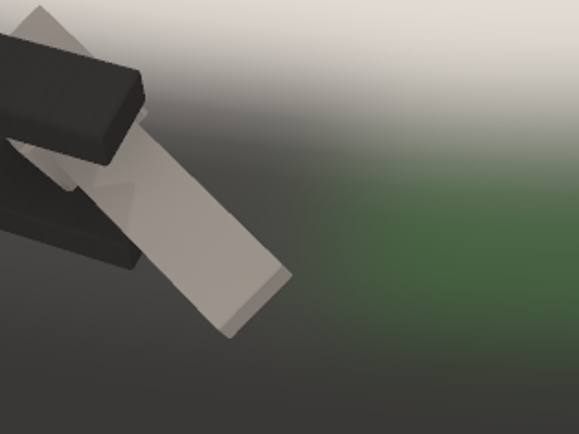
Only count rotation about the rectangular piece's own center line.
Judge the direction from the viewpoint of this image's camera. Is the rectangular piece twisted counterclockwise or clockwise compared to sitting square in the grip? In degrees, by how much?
20.5° counterclockwise
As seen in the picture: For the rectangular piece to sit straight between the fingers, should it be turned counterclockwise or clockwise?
clockwise
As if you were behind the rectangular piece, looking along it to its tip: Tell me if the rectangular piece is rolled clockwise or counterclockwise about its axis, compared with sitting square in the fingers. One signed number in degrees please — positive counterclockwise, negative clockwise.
-20.5
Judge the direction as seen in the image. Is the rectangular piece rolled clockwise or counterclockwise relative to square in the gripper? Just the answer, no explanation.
counterclockwise
